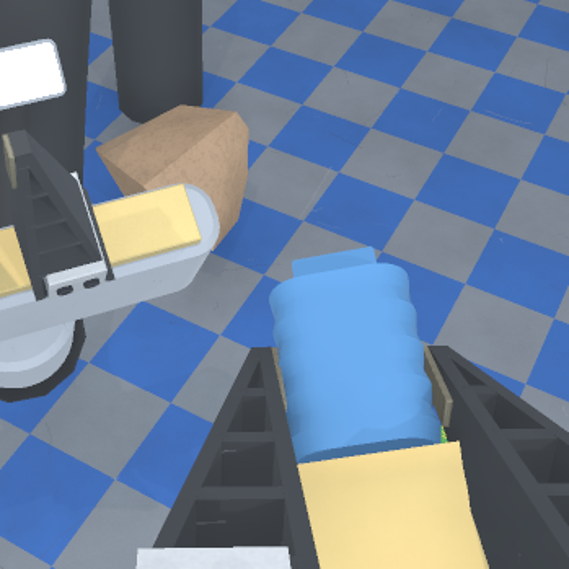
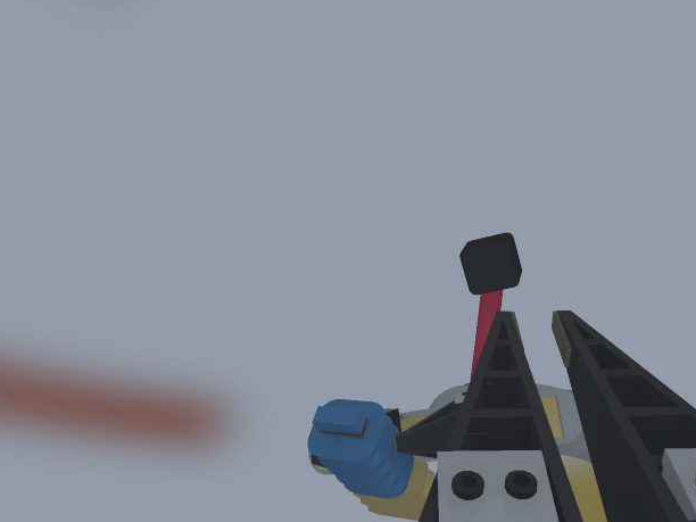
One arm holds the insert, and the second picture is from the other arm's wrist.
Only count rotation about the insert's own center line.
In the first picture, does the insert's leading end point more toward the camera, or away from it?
away
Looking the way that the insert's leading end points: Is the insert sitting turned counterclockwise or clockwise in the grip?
counterclockwise
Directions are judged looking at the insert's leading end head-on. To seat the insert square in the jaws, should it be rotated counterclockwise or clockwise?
counterclockwise
